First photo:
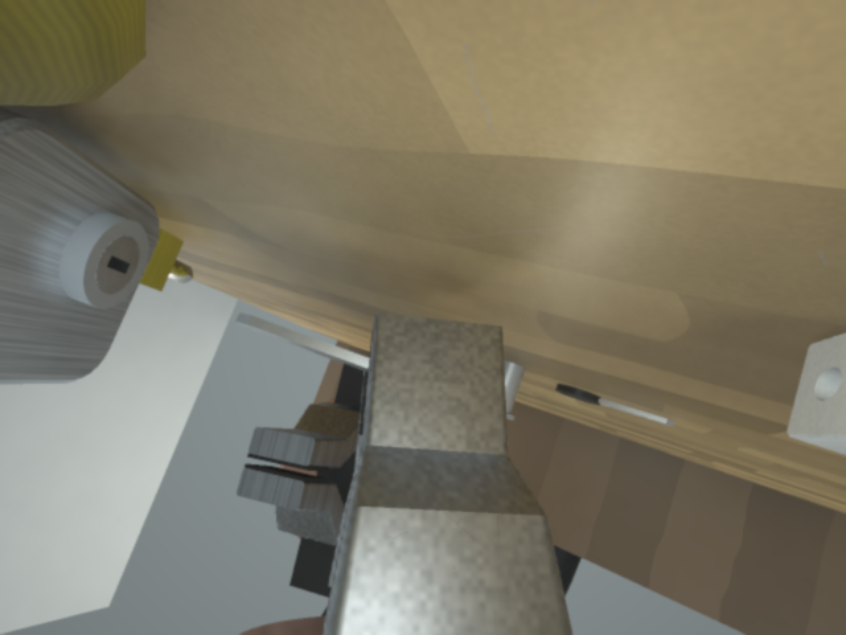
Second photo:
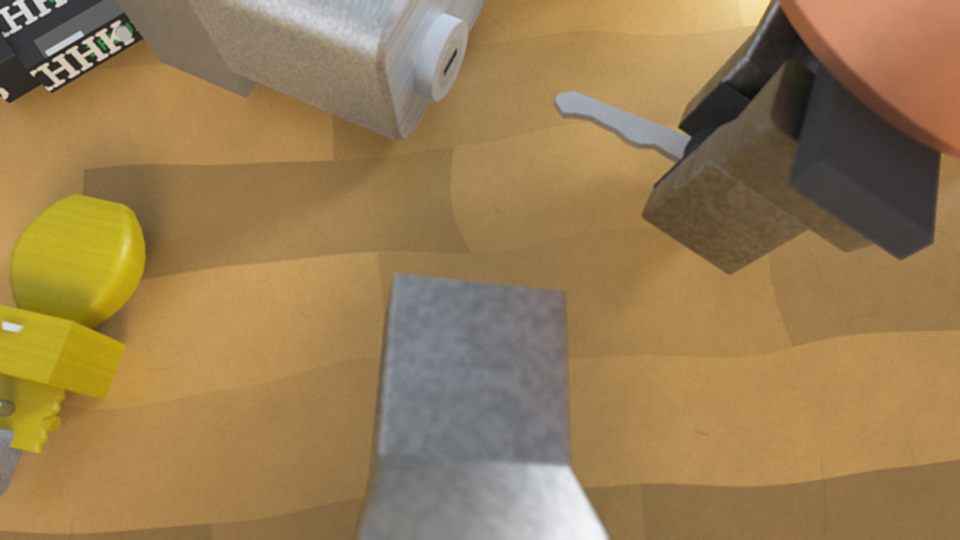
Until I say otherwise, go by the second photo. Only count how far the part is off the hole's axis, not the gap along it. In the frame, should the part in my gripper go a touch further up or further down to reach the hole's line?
down
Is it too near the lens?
Yes
